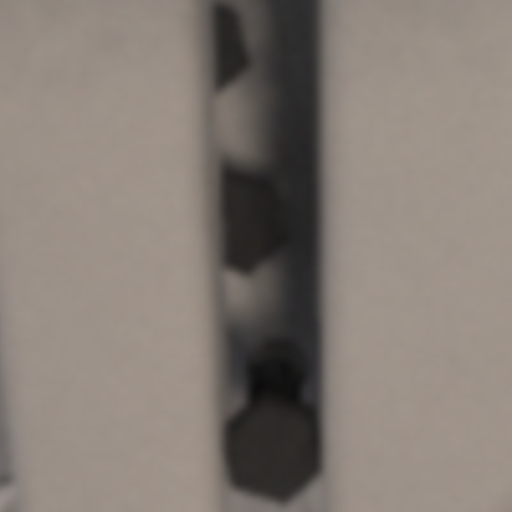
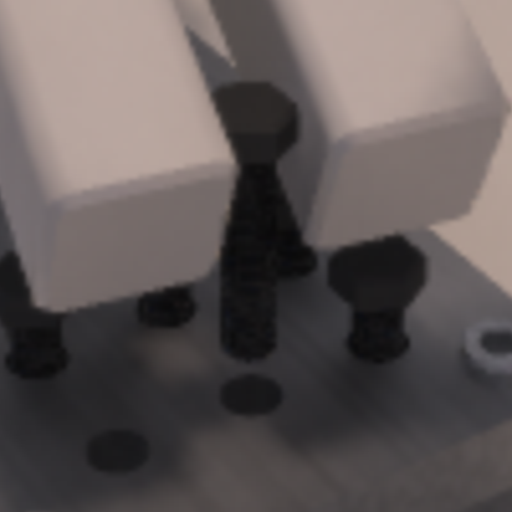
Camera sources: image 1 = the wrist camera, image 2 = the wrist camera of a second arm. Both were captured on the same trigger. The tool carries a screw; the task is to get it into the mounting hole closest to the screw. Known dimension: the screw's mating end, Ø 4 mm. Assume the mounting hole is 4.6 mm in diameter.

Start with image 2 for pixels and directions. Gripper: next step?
It's lined up and straight, so push it straight in.
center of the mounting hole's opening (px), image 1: (277, 368)
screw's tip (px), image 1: (274, 383)
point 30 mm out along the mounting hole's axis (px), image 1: (265, 480)
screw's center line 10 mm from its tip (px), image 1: (274, 416)
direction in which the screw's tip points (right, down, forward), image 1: [-0.02, -0.32, 0.95]
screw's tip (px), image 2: (248, 346)
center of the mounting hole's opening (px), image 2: (251, 395)
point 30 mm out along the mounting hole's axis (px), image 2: (242, 34)
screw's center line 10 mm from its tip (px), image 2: (248, 228)
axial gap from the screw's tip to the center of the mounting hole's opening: 0.44 cm
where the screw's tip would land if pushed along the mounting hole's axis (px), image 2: (249, 396)
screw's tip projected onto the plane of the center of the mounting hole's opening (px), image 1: (276, 369)
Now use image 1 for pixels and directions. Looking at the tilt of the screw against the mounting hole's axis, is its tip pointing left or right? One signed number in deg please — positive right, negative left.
-1
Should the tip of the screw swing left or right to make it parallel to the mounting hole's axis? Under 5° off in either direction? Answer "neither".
neither
